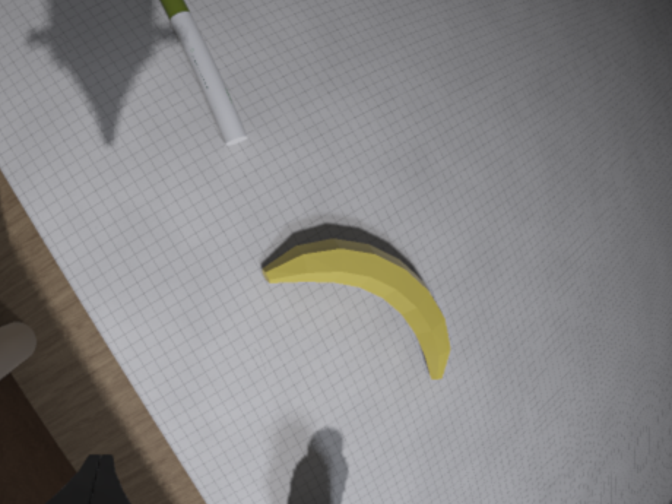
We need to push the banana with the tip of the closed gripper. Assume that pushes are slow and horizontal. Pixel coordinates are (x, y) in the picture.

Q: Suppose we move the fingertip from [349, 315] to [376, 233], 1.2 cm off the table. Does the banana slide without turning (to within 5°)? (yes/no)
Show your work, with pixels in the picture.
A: In the picture, it goes mostly up.
The center of mass is at [384, 291].
The push's line passes left of the center of mass.
Pushing up, left of the center of mass, turns it clockwise.
Answer: no
